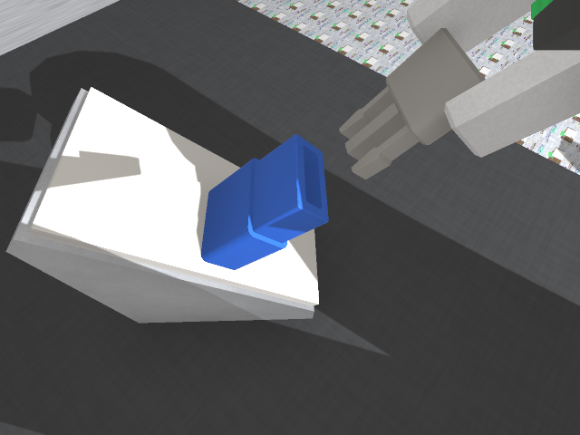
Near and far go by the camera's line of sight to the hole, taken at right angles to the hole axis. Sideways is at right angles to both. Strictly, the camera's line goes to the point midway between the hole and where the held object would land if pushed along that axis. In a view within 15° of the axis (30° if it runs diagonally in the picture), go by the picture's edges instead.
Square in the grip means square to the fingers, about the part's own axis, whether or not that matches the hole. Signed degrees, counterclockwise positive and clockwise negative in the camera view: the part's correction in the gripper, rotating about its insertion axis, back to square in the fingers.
6°

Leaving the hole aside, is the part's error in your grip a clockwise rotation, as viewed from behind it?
Yes

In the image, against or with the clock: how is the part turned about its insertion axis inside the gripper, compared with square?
with the clock

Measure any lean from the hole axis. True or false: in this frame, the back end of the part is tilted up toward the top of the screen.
True

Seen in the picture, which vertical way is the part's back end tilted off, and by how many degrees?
Up, 8°

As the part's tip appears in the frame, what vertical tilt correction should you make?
Tip tilted up

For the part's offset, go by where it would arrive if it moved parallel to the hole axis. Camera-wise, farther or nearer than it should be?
Farther
